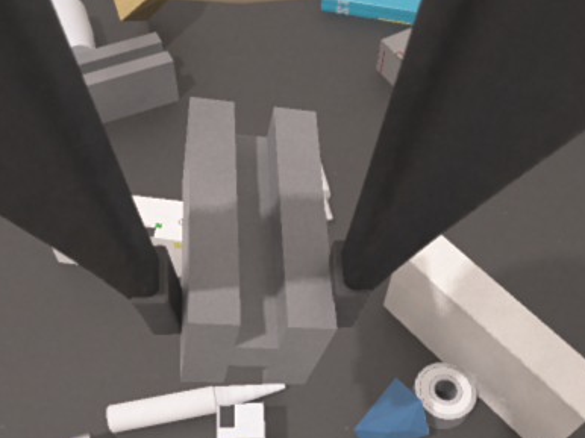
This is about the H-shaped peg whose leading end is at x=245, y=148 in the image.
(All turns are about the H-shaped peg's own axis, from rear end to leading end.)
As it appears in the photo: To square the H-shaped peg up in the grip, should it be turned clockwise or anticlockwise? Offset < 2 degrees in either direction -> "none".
Anticlockwise

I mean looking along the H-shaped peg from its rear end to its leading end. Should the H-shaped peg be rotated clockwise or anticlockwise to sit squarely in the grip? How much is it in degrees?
Anticlockwise, 10 degrees

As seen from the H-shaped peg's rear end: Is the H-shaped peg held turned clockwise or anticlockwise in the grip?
Clockwise
